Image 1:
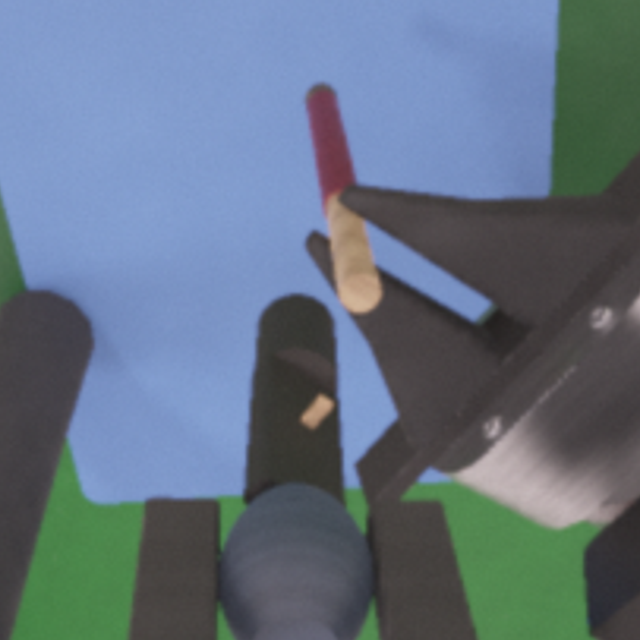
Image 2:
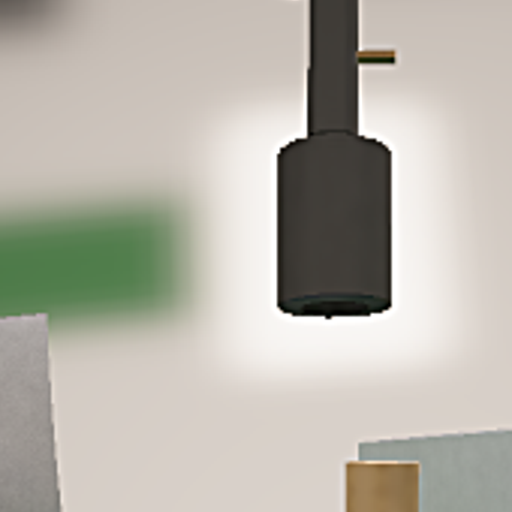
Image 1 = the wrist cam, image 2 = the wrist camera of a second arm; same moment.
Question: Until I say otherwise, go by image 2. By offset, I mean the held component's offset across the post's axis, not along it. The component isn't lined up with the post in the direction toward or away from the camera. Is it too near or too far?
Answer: Too far

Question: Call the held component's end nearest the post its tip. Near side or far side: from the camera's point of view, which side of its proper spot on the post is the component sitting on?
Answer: Far side

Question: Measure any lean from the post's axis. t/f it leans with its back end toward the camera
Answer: false

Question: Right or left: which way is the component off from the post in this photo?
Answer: It's off to the left.

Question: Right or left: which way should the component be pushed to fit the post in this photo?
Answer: It should be pushed to the right.

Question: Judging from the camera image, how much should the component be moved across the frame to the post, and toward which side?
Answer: 5.3 mm toward the right
